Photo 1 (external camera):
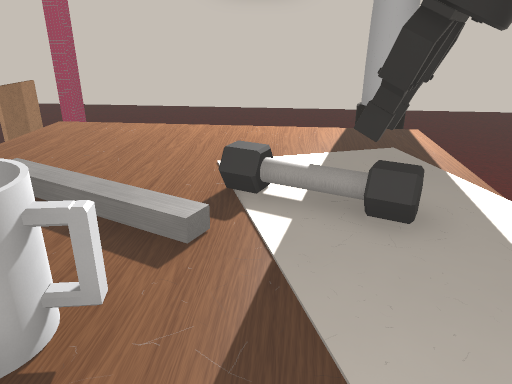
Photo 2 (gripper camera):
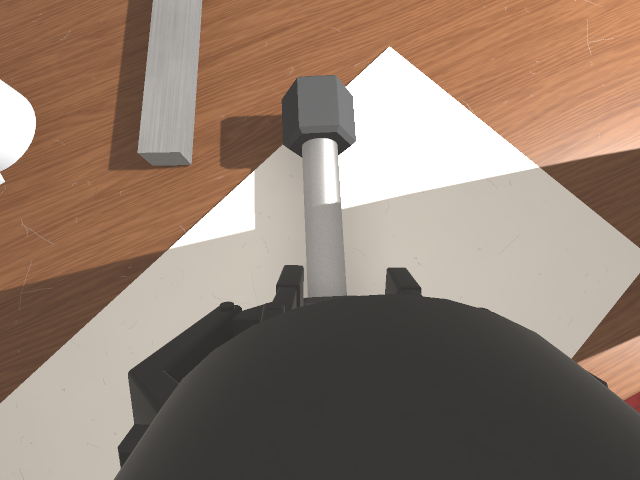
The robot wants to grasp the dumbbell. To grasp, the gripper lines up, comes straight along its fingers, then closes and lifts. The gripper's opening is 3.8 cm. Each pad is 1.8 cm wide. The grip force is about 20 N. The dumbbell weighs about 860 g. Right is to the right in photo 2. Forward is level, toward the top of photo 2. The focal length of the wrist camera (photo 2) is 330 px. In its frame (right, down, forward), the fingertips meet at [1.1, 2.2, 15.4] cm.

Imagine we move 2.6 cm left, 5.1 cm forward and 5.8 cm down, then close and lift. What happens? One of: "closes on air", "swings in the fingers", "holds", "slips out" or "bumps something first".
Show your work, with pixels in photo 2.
Open fingertips: [270, 215] and [327, 216]
Their height above the table: 1.2 cm
Way in: a finger hits the dumbbell at [328, 240].
Answer: bumps something first
